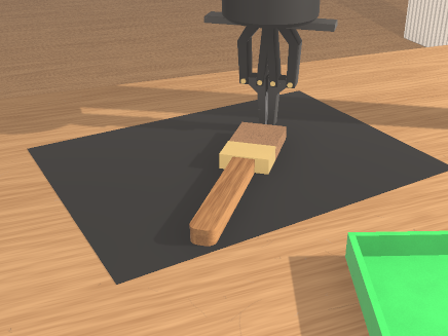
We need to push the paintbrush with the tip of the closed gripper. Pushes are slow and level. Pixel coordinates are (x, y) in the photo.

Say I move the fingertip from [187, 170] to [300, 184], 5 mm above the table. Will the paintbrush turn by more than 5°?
Yes
